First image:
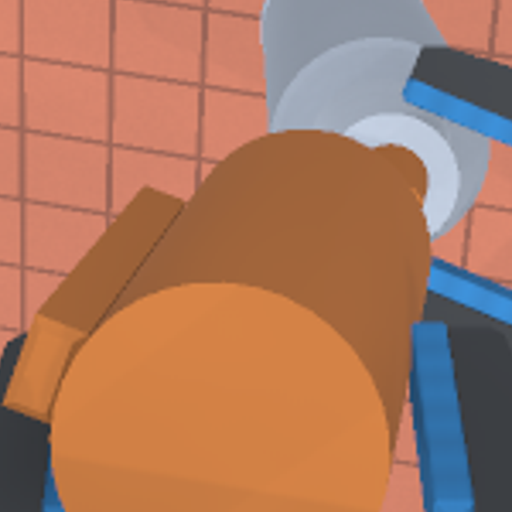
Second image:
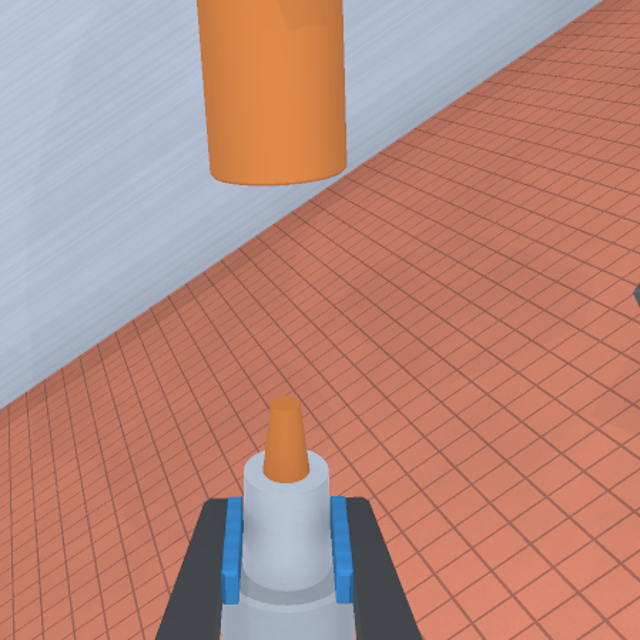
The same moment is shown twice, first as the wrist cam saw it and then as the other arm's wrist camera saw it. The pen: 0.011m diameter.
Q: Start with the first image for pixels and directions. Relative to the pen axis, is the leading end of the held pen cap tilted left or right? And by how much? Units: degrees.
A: right, 7°

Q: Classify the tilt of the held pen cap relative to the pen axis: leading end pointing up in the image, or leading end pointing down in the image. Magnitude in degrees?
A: 0°

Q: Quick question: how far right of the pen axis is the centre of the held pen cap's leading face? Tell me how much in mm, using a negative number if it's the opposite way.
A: -6.9

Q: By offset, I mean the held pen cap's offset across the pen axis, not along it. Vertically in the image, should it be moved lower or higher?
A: Lower

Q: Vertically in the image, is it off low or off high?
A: High

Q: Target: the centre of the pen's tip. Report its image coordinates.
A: (398, 206)

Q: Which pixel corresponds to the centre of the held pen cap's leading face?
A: (306, 251)

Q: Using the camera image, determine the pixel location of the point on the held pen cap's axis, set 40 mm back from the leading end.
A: (219, 448)

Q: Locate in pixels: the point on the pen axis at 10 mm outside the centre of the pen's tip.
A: (407, 237)

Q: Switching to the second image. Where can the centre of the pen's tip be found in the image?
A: (285, 402)

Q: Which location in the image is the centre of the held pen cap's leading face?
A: (278, 171)

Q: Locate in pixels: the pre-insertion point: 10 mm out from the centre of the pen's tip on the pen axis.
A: (284, 322)

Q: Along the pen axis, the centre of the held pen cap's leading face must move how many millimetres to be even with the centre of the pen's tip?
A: 24.5 mm

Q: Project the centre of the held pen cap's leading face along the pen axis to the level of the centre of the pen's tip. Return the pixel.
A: (281, 371)

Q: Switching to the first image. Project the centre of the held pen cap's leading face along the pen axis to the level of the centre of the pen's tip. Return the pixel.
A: (297, 173)
